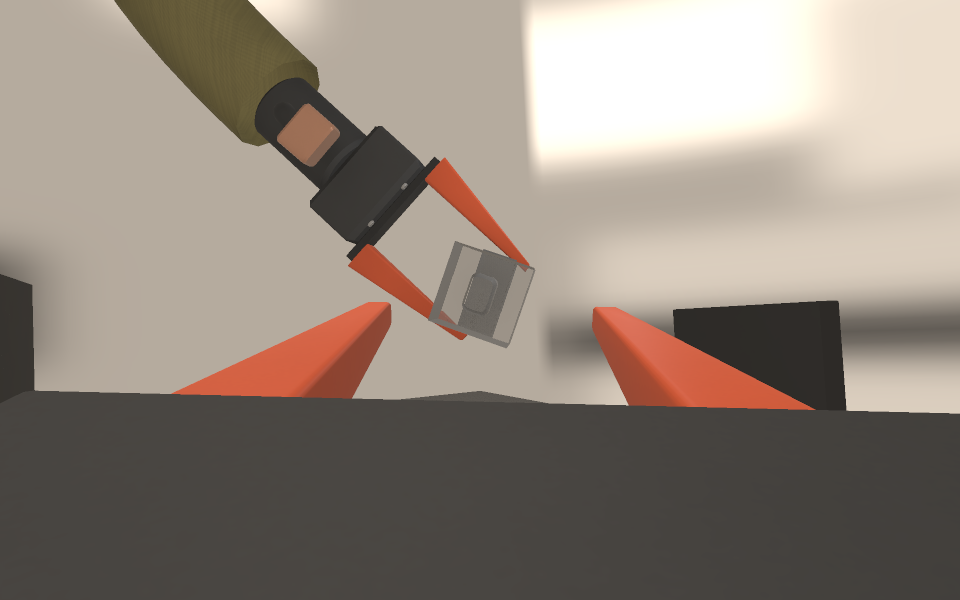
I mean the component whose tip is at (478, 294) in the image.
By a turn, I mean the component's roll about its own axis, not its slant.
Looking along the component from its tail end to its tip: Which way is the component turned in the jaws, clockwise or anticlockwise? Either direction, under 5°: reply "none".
clockwise

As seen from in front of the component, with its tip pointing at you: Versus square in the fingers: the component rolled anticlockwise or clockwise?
anticlockwise

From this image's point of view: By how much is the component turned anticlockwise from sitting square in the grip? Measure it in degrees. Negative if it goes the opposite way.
23.3

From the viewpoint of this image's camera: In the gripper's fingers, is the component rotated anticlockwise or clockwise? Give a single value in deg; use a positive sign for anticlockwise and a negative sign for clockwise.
23.3
